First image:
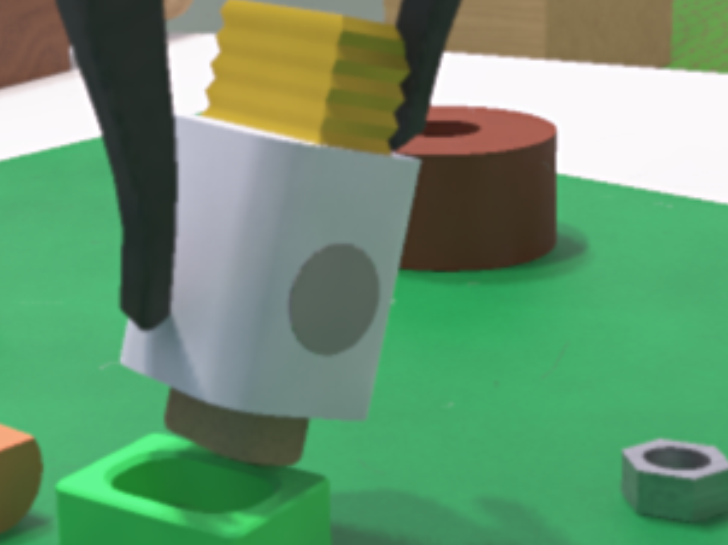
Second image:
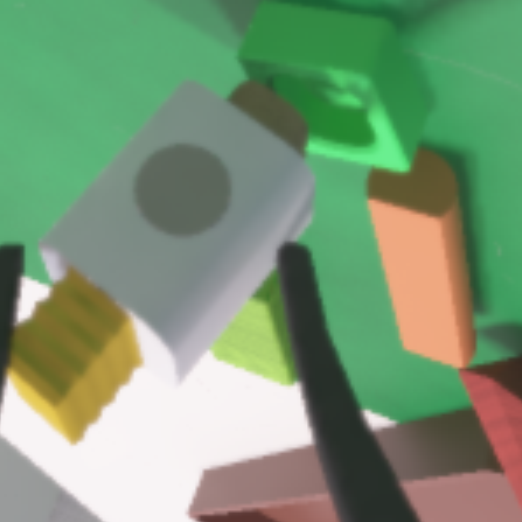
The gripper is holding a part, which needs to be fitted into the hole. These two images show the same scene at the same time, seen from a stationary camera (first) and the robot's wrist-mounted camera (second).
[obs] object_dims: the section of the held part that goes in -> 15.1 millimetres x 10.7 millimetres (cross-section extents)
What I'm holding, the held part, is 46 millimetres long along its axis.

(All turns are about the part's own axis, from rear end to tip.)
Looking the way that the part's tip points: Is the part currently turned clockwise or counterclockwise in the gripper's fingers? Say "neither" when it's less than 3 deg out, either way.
counterclockwise
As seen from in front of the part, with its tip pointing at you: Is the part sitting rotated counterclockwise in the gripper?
no
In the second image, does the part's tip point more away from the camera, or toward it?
away
